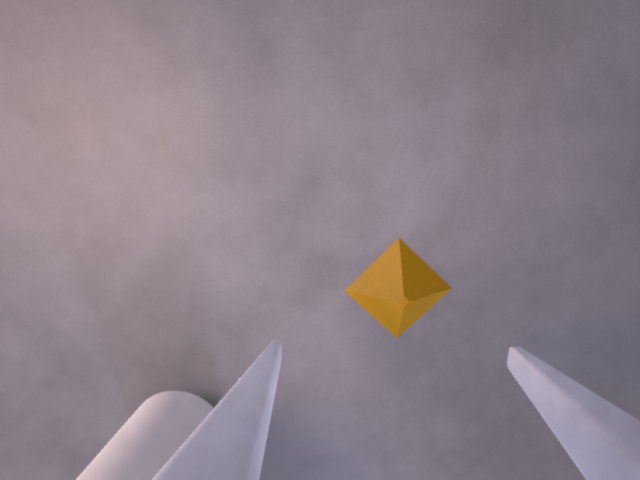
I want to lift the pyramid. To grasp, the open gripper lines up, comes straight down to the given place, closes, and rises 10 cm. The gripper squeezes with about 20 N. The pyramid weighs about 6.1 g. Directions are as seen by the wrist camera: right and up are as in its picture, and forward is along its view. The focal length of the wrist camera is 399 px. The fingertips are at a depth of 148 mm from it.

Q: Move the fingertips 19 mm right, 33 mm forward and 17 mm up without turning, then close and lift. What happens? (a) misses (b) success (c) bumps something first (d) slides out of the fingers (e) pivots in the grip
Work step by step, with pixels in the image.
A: Open fingertips: (331, 293) and (516, 297)
Their height above the table: 7 mm
Way in: clear.
The fingers overlap it by 7 mm from their tips.
They meet a corner or a slope.
That's too steep for friction to hold.
Answer: d

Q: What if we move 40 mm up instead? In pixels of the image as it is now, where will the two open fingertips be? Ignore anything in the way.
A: (281, 241) and (508, 246)

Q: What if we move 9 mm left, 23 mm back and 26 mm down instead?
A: (244, 451) and (513, 459)

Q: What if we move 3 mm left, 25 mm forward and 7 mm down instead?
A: (279, 349) and (472, 354)

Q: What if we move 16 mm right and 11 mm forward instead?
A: (324, 342) and (535, 347)

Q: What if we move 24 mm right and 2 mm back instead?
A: (345, 351) and (575, 357)
